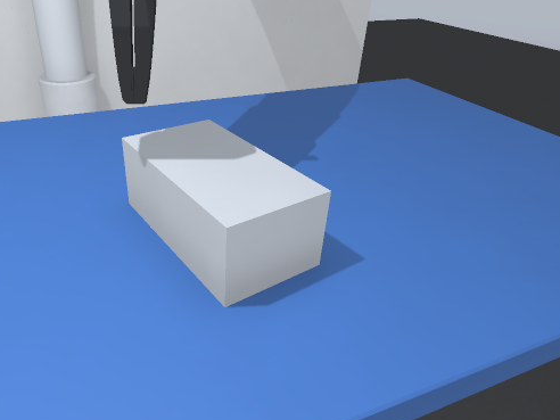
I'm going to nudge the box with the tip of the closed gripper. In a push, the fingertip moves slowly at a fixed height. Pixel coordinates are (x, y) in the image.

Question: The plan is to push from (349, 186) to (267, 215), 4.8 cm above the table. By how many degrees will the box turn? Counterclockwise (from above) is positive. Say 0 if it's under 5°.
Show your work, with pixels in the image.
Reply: In the image, it goes mostly left.
The center of mass is at (215, 198). Projected to the push's height, it's at (215, 183).
The push's line passes below the center of mass.
Pushing left, below the center of mass, turns it clockwise.
Answer: -23
